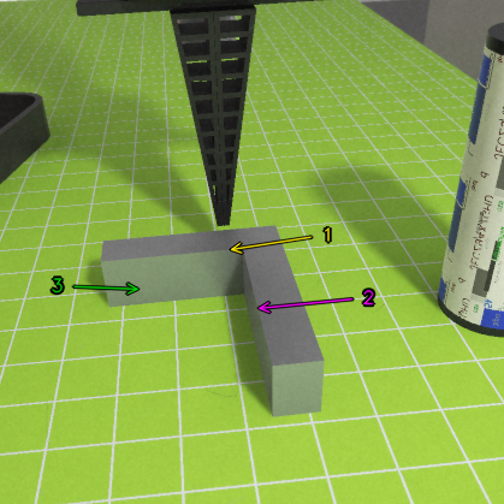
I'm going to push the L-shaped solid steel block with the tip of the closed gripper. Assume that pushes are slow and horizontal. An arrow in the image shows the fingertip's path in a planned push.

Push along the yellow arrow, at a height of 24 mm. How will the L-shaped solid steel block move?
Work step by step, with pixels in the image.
The push goes from (311, 237) to (231, 249).
In the image, it goes mostly left.
The center of mass is at (232, 291). Projected to the push's height, it's at (231, 276).
The push's line passes above the center of mass.
Pushing left, above the center of mass, turns it counterclockwise.
Answer: It slides, and turns counterclockwise by about 20° (seen from above).
